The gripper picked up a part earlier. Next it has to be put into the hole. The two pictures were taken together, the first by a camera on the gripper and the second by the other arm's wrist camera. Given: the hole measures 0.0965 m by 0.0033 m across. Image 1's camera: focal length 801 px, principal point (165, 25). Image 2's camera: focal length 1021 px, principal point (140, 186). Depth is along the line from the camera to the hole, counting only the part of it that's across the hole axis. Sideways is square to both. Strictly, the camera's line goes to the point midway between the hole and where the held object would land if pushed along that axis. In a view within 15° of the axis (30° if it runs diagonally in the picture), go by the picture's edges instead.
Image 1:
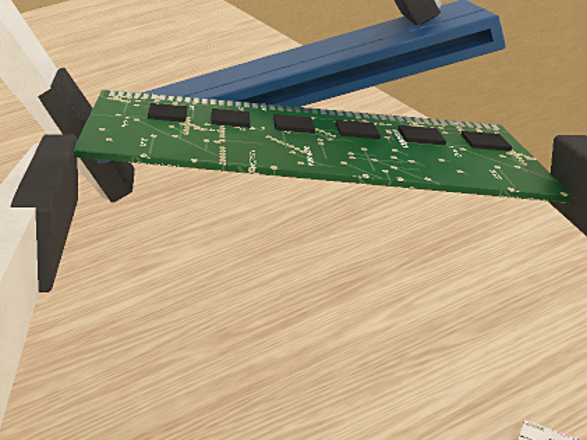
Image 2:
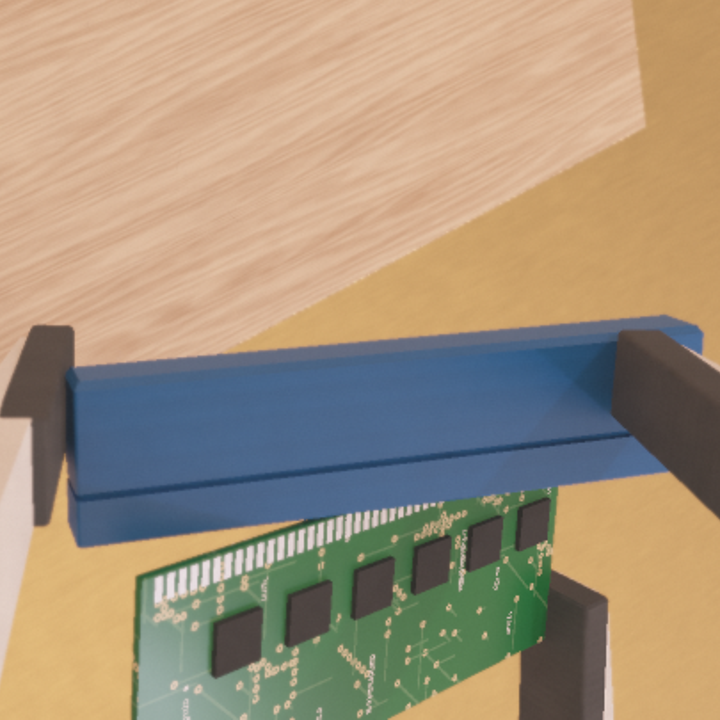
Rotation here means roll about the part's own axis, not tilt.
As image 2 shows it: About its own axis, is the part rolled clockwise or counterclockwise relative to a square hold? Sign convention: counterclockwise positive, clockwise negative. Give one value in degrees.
4
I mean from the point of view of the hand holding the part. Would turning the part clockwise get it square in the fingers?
No
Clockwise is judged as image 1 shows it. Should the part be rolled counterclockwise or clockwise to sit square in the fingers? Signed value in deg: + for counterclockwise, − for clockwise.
4
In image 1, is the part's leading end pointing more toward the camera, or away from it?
Away
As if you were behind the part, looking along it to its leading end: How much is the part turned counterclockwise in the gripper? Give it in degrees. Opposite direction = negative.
-4
